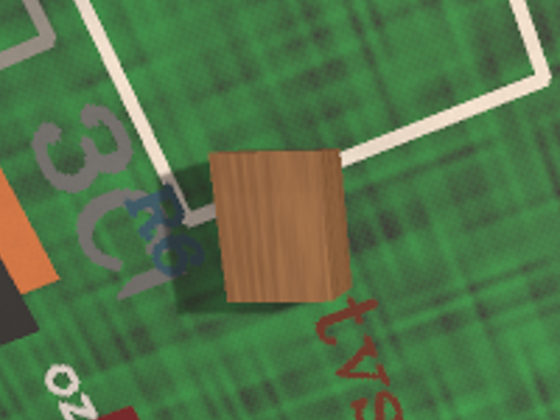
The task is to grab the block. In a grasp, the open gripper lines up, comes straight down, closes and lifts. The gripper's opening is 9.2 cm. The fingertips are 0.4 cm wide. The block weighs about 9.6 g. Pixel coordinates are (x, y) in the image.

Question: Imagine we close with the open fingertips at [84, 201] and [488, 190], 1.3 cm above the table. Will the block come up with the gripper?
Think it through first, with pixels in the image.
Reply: Way in: clear.
The fingers overlap it by 0.8 cm from their tips.
Width at the pads: 2.3 cm
Once gripped, the pads press on it head-on.
Weight: about 9.6 g
Center of mass: [284, 224], 0.7 cm horizontally from the middle of where it's gripped
The pads can hold that.
Answer: Yes
